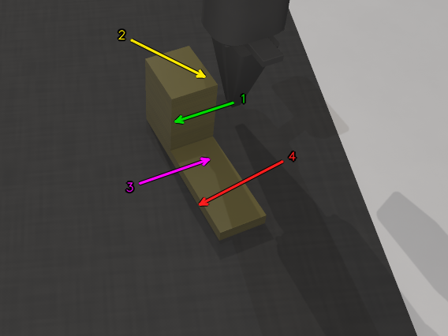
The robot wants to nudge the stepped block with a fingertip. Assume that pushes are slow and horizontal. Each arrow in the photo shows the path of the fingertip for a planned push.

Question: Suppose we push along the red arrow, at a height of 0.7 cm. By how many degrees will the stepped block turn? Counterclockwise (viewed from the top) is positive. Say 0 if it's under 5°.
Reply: -29

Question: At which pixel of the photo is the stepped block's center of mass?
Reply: [186, 119]

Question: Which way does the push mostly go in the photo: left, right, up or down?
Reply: left

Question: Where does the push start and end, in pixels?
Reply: From [282, 161] to [200, 204]
